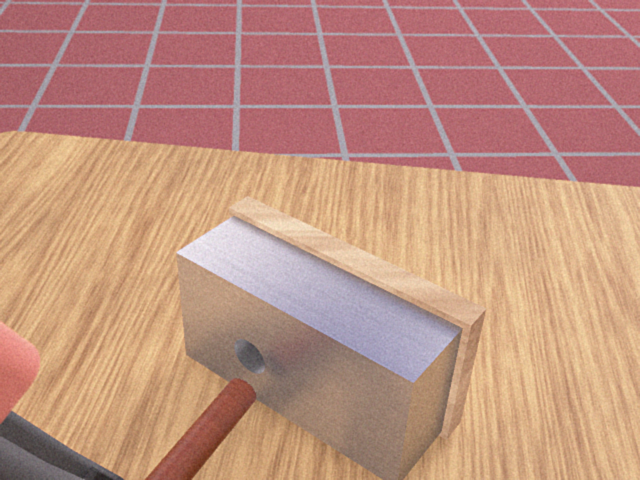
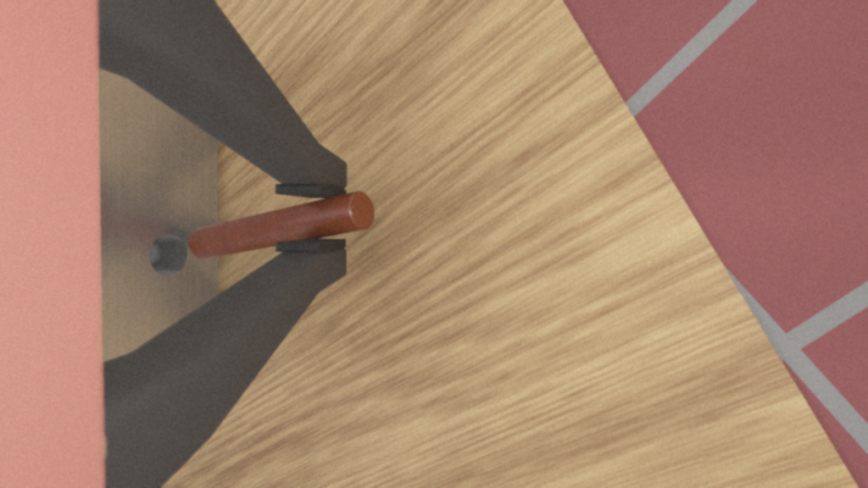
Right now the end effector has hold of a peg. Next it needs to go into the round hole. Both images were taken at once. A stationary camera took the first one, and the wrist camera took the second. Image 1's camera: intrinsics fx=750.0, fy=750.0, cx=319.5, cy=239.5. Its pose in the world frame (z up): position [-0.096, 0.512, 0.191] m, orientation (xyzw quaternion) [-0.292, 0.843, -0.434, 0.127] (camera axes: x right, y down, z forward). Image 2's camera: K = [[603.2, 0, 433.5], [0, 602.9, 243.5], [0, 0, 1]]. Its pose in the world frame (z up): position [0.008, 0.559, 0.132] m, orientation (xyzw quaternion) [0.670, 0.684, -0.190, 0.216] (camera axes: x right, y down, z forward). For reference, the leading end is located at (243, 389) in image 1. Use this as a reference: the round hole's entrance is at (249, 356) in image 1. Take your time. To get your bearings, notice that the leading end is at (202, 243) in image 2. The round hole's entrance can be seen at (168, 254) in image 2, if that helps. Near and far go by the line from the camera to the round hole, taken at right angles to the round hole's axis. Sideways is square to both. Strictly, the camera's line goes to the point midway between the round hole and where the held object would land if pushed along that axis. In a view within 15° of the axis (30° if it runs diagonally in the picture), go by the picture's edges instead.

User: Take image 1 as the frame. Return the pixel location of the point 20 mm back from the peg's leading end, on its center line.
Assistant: (206, 434)
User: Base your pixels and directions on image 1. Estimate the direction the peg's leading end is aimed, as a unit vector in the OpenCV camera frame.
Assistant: [0.47, -0.51, 0.72]
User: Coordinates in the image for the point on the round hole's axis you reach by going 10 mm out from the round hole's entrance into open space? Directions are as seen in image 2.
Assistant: (188, 256)
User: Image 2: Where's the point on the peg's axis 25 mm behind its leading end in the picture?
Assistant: (254, 232)
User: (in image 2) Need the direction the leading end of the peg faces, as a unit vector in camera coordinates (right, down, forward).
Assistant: [-0.83, 0.13, 0.55]
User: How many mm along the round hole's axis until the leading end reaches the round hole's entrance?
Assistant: 7 mm
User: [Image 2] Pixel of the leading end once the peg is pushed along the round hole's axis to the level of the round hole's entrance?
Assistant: (188, 242)
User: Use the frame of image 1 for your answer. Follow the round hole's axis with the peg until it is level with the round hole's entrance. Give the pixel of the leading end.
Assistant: (258, 377)
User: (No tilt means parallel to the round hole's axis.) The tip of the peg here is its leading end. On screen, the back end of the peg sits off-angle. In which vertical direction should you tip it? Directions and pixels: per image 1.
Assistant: Up
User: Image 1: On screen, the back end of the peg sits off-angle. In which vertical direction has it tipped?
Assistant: Down
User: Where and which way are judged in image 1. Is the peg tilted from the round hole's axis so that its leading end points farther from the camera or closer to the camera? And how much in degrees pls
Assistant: 5° farther
